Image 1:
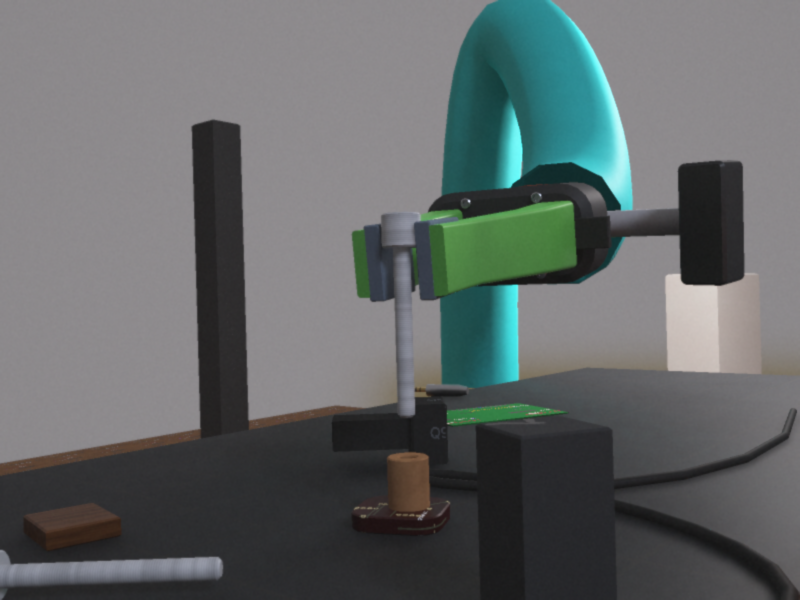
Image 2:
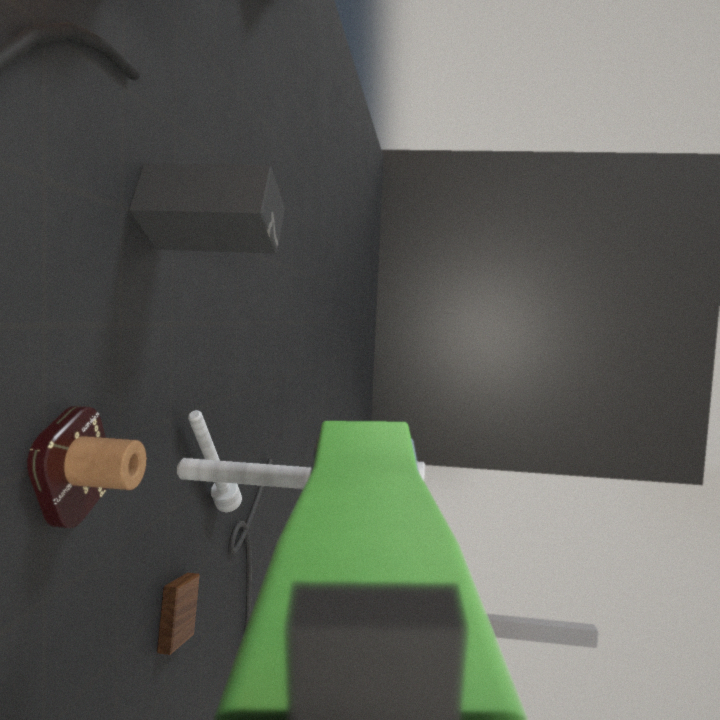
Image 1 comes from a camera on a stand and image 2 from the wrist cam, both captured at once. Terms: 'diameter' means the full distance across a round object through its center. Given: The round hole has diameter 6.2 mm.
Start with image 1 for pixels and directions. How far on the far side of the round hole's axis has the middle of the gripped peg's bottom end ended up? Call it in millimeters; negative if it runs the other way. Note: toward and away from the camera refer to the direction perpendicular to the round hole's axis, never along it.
-0.1
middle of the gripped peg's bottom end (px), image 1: [406, 416]
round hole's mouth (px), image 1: [407, 456]
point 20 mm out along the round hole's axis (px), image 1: [406, 397]
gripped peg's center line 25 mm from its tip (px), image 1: [404, 343]
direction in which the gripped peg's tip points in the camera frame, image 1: [0.03, 1.00, 0.00]
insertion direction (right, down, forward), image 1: [0.03, 1.00, 0.00]
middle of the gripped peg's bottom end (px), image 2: [179, 468]
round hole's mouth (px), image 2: [134, 465]
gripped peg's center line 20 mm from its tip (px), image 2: [247, 473]
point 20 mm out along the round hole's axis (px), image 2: [201, 470]
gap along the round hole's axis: 13.5 mm
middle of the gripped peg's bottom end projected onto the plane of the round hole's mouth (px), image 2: [135, 464]
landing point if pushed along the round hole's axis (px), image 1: [407, 456]
